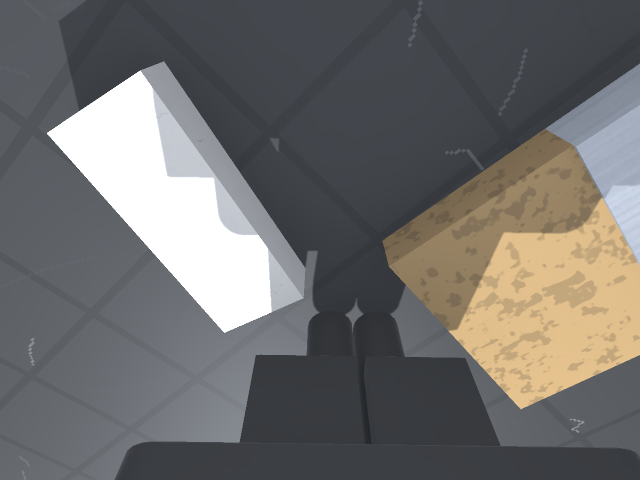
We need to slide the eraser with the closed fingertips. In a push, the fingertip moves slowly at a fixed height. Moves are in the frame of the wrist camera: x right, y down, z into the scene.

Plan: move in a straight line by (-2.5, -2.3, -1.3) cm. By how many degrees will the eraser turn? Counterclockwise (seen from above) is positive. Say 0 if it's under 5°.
0

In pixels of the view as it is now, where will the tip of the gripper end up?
(253, 253)
